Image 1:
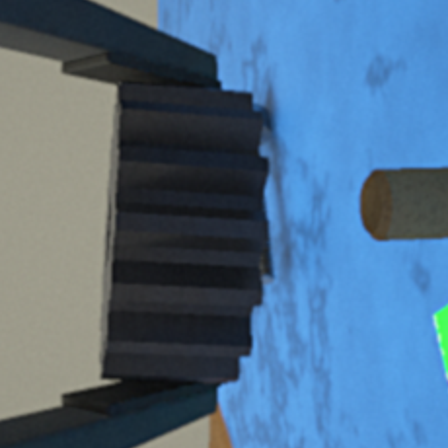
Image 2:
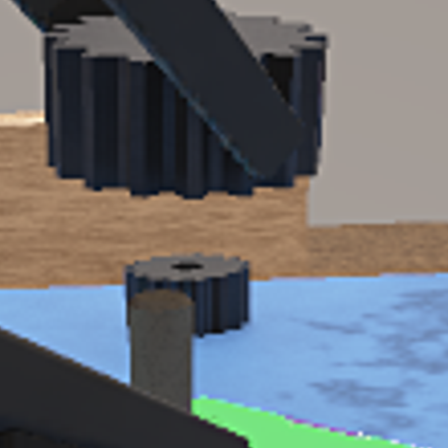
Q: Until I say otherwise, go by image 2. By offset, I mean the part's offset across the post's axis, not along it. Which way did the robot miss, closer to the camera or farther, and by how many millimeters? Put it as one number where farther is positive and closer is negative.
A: +6.7 mm

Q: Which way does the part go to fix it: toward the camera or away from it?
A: Toward the camera, 6.7 mm.

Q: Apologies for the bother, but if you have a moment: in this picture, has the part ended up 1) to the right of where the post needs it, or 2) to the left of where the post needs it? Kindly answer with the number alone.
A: 1

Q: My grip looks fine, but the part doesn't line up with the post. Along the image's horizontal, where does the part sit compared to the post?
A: To the right of it.

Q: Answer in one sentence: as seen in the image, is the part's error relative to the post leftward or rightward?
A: Its error is rightward.

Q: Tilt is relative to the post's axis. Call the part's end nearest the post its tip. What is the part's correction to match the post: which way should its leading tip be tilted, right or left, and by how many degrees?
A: Right, 2 degrees

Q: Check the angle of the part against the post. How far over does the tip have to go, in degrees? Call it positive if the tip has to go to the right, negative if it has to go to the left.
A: +2°

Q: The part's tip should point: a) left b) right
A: b

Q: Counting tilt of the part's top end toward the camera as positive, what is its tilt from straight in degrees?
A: 5°

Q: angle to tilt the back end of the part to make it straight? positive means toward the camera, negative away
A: -5°
